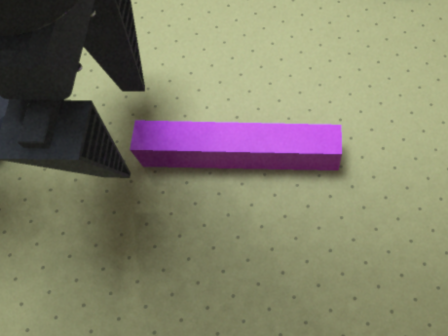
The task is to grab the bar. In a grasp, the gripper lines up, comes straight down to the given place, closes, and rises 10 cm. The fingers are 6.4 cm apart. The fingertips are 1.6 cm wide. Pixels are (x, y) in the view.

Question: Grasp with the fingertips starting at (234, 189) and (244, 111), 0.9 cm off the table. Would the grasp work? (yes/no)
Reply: yes
